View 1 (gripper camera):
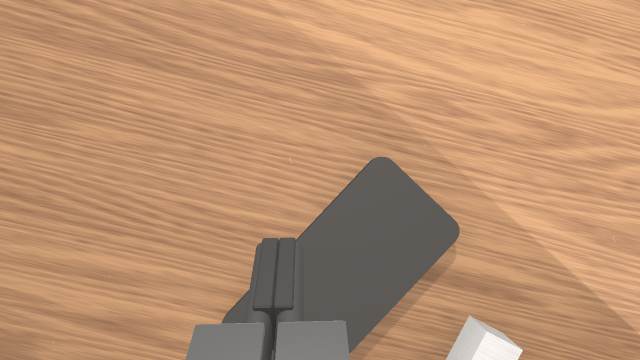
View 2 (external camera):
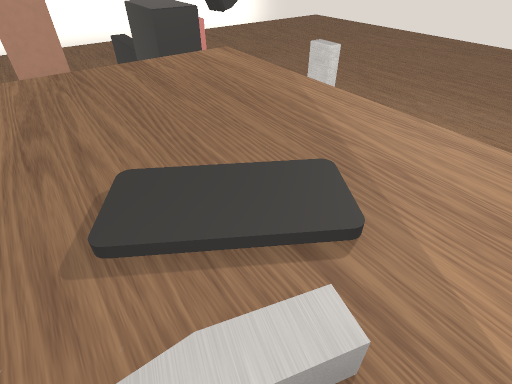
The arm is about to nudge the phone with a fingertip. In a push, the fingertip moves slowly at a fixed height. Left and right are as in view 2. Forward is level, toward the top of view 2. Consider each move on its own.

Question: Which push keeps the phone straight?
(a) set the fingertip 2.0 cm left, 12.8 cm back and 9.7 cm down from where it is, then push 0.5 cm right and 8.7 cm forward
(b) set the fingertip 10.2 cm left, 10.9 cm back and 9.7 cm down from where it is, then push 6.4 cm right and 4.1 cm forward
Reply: (b)

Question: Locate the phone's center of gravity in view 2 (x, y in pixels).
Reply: (229, 200)
